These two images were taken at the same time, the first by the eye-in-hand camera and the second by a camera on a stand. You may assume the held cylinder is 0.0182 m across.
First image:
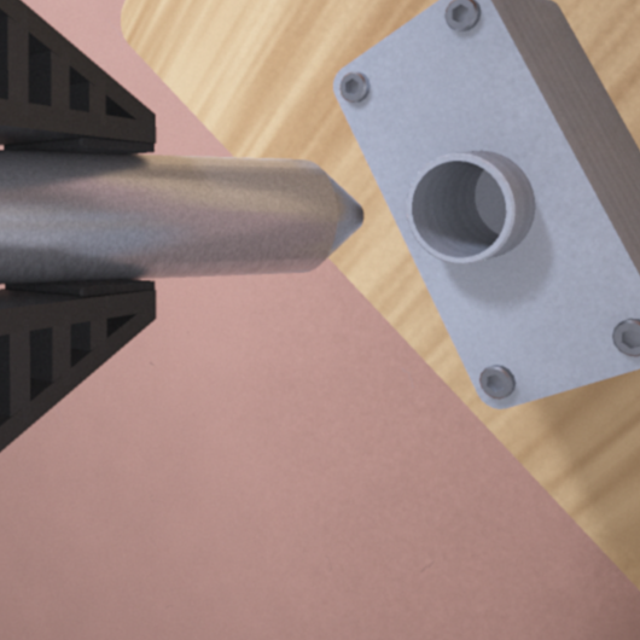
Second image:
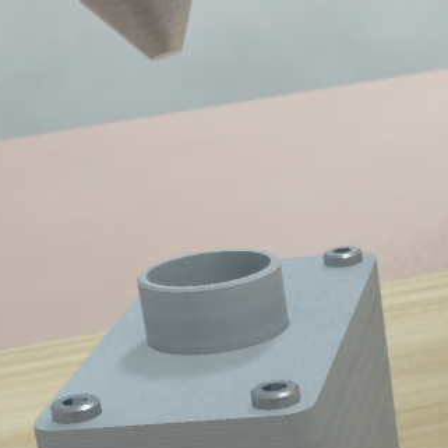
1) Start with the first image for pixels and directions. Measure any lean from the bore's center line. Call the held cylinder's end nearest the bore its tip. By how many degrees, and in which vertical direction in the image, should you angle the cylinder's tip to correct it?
8.4° up

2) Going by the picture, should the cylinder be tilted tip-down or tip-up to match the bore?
tip-up

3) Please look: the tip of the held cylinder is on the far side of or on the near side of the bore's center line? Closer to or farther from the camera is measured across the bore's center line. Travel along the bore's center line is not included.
far side

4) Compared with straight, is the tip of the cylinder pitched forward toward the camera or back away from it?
The tip is pitched forward toward the camera.

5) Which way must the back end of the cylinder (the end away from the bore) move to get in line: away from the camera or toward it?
Toward it
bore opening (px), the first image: (457, 209)
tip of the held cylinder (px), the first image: (354, 216)
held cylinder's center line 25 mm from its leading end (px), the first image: (226, 216)
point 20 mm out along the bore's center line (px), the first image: (405, 220)
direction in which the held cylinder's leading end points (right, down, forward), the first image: [0.90, -0.01, 0.44]
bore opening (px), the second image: (208, 268)
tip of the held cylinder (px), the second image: (166, 55)
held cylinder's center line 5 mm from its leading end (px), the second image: (154, 21)
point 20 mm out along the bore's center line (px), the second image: (188, 135)
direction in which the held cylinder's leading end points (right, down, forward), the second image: [0.33, 0.94, 0.11]
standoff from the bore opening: 31.3 mm
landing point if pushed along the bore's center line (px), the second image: (199, 263)
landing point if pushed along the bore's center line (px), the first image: (440, 199)

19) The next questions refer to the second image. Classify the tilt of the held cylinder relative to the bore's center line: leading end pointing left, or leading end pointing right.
right

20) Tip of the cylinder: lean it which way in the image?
Left
